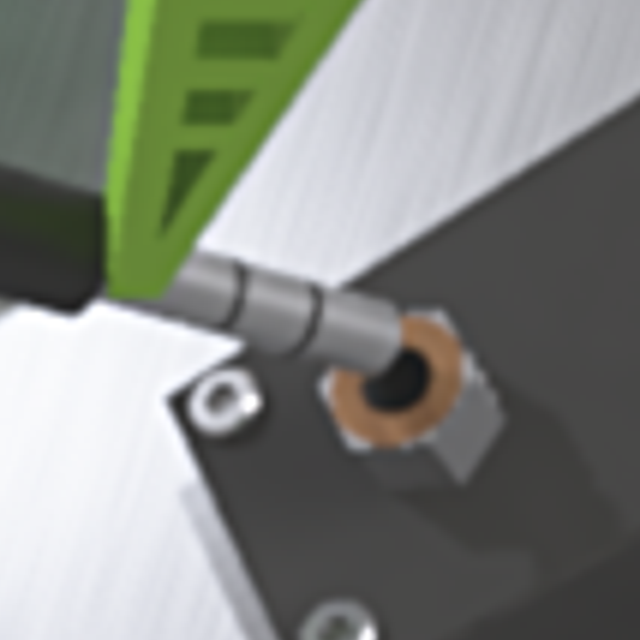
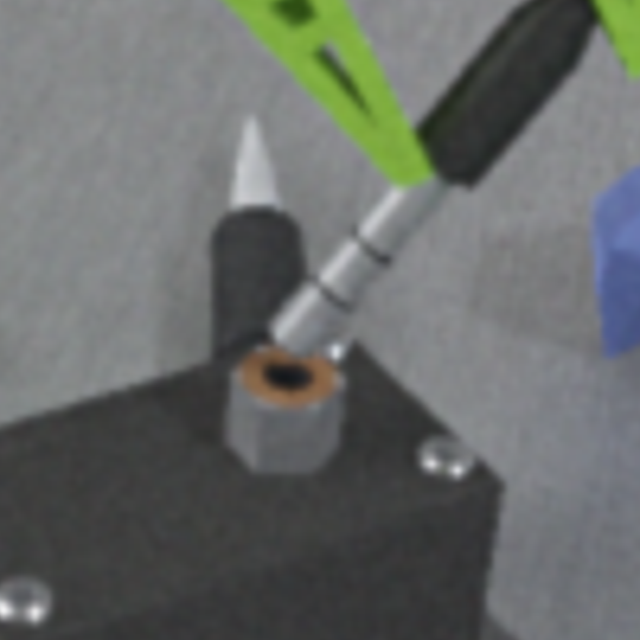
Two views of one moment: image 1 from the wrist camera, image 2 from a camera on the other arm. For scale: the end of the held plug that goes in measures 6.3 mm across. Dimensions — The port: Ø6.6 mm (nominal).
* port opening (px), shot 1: [396, 380]
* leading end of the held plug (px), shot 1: [384, 342]
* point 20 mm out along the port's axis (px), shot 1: [321, 279]
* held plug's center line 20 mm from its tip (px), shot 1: [189, 286]
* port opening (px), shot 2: [288, 376]
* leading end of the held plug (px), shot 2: [287, 345]
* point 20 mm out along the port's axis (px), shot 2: [298, 236]
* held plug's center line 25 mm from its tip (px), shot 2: [416, 192]
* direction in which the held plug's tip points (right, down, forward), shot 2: [-0.53, 0.68, 0.50]
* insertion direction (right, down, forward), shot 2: [0.03, 0.79, 0.61]
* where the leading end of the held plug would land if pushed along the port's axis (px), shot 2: [284, 381]
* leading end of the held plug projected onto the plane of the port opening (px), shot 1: [402, 368]
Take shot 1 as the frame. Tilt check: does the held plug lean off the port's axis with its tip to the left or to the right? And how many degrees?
33.6° right
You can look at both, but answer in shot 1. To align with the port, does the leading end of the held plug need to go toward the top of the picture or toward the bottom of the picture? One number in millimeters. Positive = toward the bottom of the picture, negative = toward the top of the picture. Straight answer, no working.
1.0
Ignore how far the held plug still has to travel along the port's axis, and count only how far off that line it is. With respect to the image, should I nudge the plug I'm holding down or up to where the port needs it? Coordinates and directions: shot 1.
down
